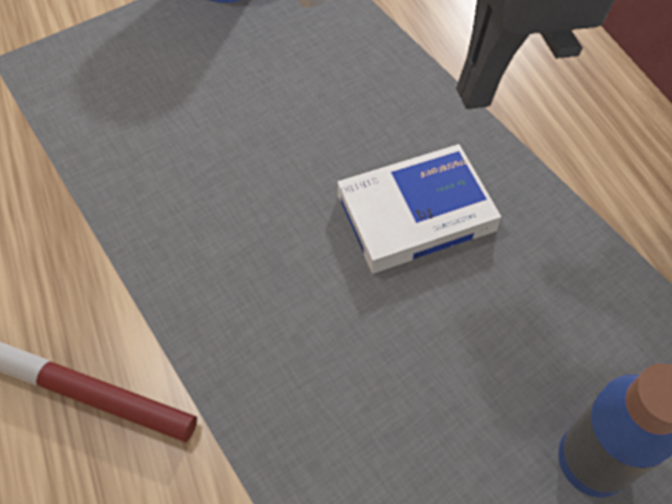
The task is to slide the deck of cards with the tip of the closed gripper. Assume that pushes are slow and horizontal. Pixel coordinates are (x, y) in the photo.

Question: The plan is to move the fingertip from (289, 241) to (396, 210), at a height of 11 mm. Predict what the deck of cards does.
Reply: It slides along with almost no turn.

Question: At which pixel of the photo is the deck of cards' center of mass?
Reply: (417, 206)
